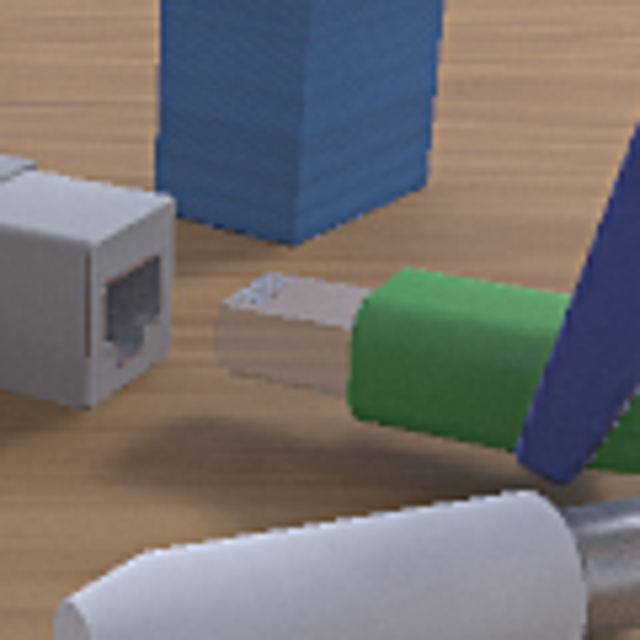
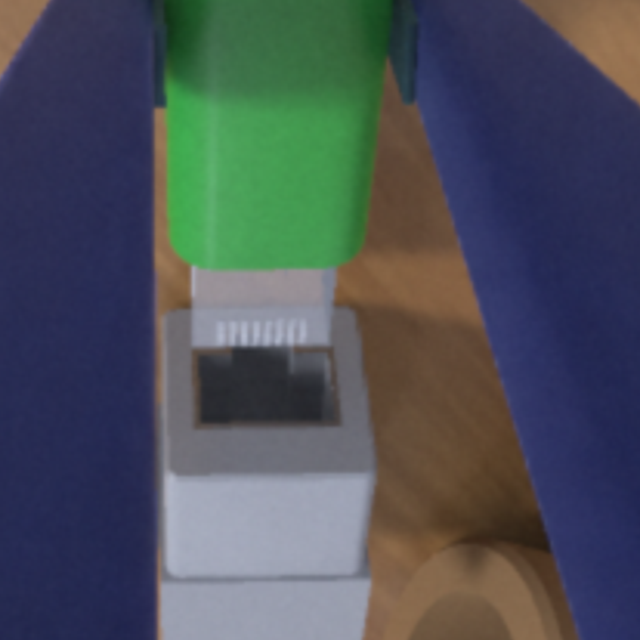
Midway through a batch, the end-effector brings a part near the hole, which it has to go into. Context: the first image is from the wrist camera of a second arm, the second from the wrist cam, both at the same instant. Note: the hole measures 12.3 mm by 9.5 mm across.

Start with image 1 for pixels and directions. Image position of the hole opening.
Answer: (132, 302)
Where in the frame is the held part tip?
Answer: (240, 317)
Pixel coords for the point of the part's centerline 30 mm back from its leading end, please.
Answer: (523, 370)
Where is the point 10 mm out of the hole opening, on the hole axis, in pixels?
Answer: (218, 321)
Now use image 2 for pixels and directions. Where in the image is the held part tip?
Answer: (258, 314)
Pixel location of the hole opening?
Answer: (265, 387)
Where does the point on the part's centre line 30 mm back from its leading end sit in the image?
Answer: (270, 82)
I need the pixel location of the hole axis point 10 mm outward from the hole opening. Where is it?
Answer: (268, 323)
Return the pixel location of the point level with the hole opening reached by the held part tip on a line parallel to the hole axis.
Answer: (255, 392)
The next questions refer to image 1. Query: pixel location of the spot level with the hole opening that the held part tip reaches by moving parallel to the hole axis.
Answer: (136, 295)
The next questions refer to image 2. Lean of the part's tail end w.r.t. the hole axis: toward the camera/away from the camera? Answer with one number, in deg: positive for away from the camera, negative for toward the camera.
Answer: -1
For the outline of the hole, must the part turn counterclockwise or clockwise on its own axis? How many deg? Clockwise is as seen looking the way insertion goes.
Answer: 0°
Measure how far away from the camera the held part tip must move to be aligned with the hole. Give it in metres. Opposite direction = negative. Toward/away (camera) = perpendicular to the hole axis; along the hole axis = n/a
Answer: +0.0006
